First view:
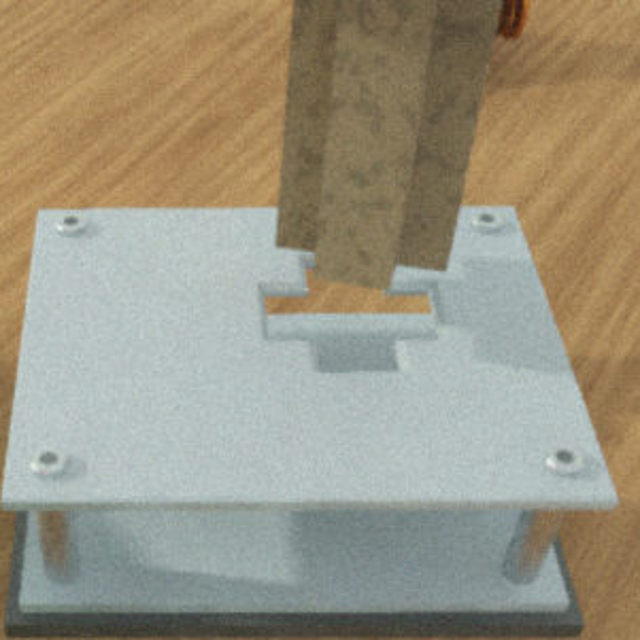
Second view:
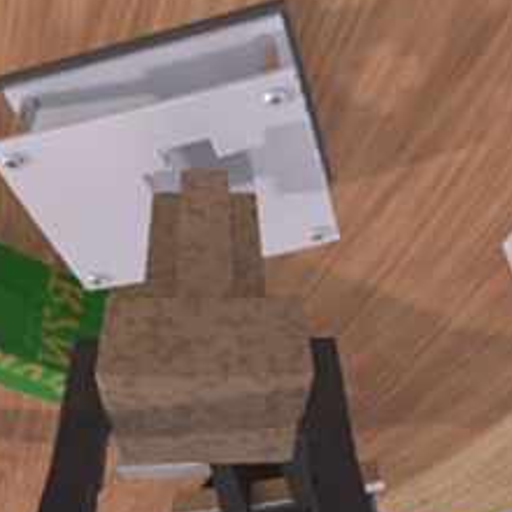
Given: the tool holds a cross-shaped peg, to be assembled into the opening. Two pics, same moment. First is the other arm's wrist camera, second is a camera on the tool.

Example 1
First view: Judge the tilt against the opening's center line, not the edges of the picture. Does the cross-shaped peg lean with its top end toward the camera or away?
away
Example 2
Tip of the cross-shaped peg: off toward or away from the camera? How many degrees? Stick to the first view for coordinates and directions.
Toward, 6°
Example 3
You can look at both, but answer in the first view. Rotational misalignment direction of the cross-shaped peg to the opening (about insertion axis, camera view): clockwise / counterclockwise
clockwise
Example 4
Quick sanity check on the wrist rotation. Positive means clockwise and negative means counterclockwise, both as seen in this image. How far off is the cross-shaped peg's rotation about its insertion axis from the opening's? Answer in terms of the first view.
17°
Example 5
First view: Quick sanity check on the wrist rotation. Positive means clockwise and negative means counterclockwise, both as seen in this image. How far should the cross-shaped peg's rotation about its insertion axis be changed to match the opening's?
-17°
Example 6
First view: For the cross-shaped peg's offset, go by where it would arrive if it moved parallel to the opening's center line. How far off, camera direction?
1.9 mm too far from the camera.
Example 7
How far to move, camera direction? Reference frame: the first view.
1.9 mm toward the camera.
